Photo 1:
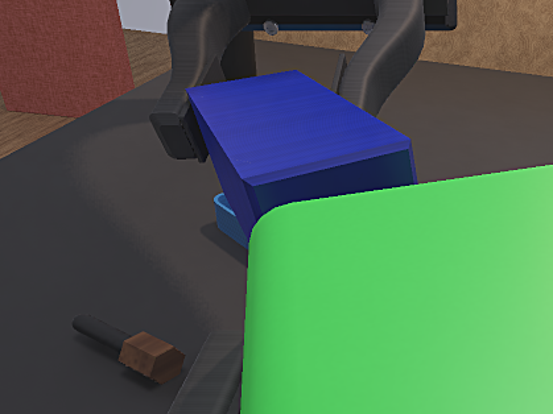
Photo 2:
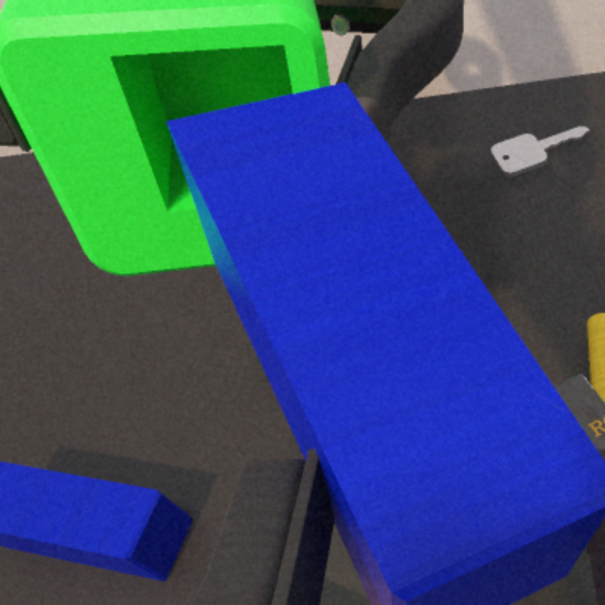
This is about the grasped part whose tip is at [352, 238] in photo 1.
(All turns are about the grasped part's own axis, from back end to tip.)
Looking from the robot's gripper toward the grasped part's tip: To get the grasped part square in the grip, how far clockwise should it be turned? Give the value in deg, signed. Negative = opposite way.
-5
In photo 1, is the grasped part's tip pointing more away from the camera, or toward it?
toward
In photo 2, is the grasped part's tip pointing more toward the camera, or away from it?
away
